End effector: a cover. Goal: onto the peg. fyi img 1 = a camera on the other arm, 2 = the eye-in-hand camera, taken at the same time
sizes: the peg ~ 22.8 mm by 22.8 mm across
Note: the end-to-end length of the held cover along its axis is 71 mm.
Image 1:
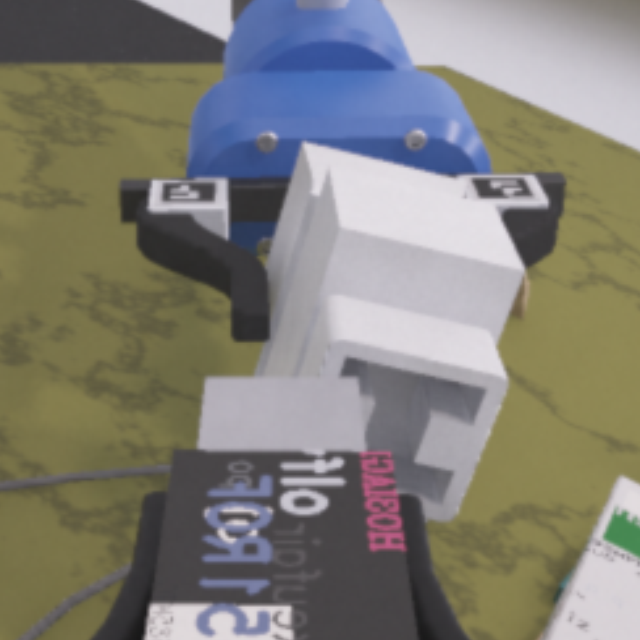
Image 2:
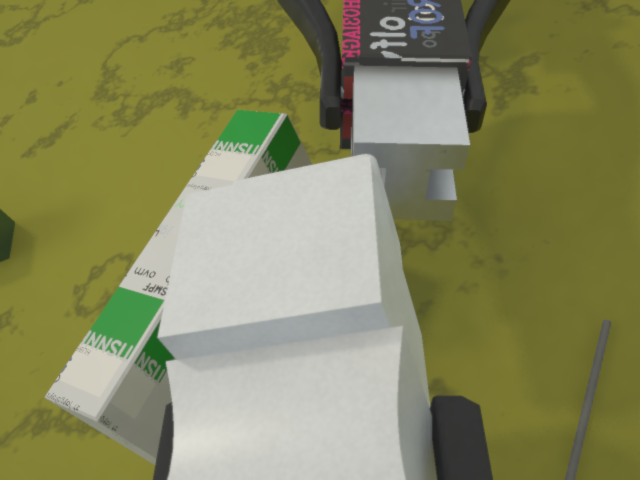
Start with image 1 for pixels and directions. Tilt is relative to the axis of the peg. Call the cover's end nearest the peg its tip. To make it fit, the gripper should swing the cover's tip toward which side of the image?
Left
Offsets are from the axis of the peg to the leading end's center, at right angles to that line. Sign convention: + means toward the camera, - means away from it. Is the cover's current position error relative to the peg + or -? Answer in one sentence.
The error is -.
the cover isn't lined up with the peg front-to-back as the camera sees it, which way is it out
back, away from the camera
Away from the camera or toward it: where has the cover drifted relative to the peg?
Away from it
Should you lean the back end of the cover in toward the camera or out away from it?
away
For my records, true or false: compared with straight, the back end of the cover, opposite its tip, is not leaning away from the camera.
True
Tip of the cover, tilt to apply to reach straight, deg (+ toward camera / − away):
2°
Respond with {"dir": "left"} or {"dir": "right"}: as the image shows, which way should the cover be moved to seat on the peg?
{"dir": "left"}
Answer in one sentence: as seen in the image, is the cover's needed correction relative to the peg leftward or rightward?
Its needed correction is leftward.
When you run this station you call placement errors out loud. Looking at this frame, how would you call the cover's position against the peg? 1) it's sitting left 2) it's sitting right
2
